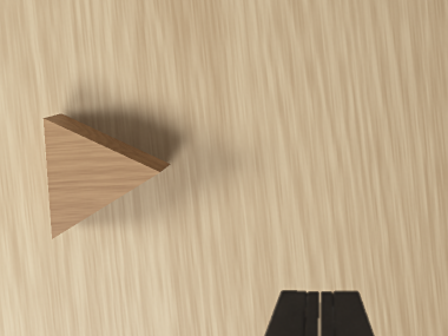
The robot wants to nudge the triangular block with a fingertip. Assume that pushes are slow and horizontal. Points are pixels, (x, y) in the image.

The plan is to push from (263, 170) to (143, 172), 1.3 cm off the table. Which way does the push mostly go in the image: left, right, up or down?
left

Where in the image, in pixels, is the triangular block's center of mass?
(93, 172)

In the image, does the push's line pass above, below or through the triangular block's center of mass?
Through it

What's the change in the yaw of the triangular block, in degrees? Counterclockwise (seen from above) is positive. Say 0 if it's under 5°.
0
